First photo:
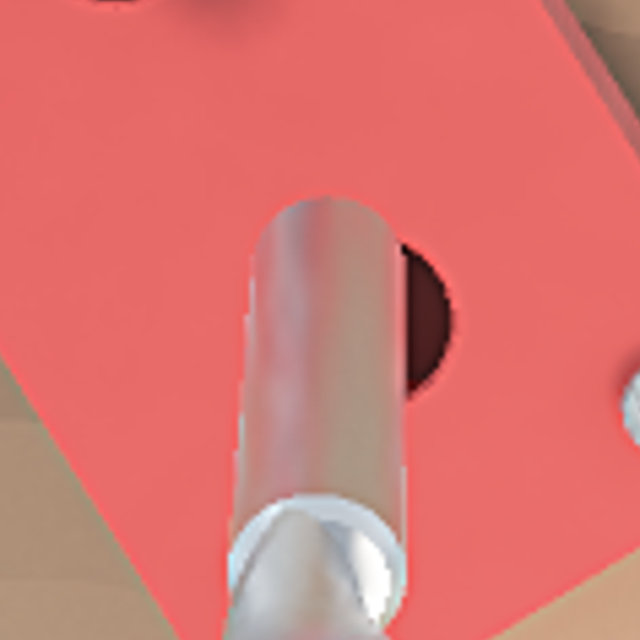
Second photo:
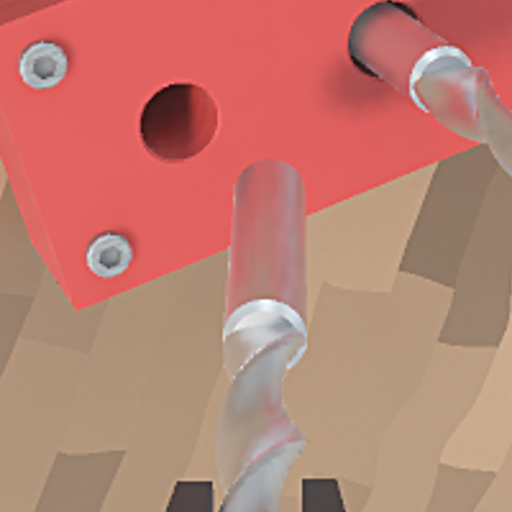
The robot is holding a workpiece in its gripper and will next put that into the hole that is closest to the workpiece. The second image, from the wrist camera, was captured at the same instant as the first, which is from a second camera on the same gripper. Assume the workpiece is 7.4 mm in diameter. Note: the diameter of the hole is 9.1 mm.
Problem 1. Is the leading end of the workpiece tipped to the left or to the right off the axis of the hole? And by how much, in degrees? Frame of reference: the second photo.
Right, 20°
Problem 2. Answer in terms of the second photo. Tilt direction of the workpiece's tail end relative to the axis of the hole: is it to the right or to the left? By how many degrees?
Left, 20°
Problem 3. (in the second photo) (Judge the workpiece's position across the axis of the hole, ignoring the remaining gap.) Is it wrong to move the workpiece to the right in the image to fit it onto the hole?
Yes
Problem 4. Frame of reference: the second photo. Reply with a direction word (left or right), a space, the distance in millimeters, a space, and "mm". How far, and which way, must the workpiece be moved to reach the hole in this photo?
left 3.7 mm
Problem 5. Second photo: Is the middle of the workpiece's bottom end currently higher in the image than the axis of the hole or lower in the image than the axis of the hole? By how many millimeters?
Lower, 1.5 mm
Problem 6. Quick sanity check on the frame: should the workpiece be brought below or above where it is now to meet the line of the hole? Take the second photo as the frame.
Above
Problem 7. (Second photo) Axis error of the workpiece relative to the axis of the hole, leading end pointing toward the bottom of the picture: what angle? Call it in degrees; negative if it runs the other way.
0
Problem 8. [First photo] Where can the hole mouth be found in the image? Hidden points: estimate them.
[367, 320]
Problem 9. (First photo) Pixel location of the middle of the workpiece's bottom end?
[328, 261]
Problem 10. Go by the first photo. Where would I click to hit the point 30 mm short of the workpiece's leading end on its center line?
[318, 522]
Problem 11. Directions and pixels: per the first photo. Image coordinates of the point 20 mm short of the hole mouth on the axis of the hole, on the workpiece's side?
[319, 342]
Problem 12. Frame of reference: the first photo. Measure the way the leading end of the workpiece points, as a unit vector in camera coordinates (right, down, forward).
[0.01, -0.42, 0.91]
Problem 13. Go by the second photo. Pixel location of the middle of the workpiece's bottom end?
[269, 190]
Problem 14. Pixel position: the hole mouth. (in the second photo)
[180, 122]
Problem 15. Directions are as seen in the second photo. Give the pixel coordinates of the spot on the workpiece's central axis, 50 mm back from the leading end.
[262, 417]
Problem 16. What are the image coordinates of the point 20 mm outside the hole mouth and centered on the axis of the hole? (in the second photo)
[238, 184]
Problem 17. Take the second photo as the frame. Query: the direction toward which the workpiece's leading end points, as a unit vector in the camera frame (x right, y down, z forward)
[0.01, -0.42, 0.91]
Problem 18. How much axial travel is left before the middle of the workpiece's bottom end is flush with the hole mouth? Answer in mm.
19.2 mm
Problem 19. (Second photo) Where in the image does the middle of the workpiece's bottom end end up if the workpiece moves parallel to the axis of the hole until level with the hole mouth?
[211, 131]
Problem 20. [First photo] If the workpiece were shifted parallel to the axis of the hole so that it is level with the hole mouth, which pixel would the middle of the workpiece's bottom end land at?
[374, 247]
